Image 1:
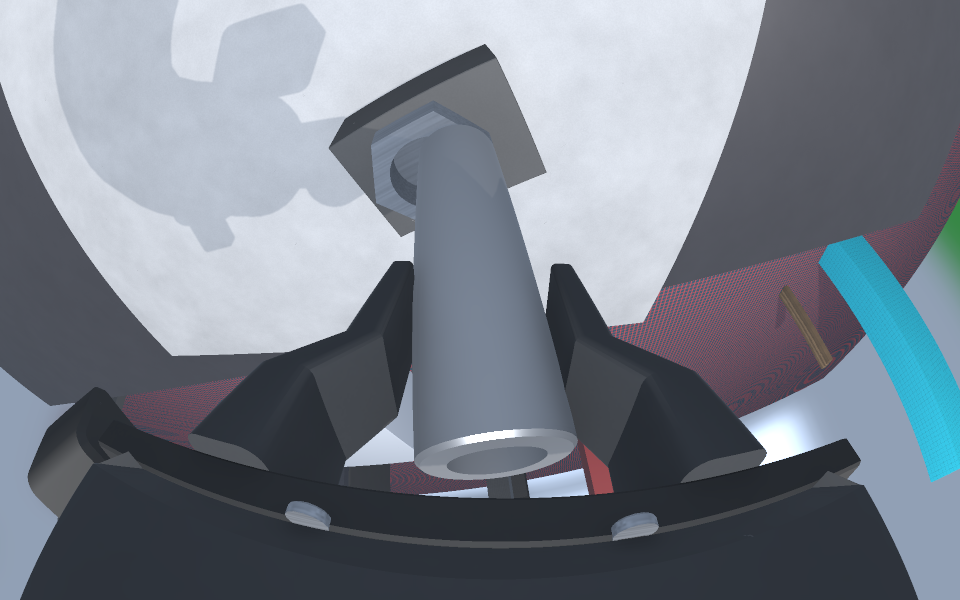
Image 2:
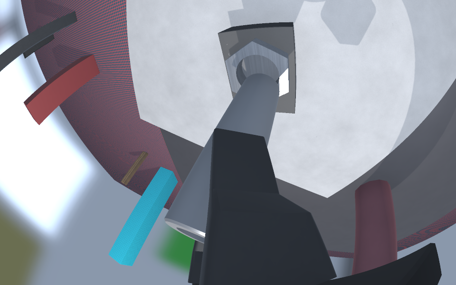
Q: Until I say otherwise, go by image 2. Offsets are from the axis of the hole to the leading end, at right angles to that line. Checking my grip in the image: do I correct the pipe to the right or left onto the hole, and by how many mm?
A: Left, 7.6 mm

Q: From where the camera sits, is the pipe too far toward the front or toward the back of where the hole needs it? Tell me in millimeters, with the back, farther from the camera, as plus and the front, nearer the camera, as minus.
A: +10.6 mm

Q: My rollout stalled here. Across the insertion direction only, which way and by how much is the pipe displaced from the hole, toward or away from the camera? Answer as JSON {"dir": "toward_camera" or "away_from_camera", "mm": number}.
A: {"dir": "away_from_camera", "mm": 10.6}

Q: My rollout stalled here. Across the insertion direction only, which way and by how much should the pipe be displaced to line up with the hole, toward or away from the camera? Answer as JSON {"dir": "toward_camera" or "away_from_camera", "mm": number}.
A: {"dir": "toward_camera", "mm": 10.6}
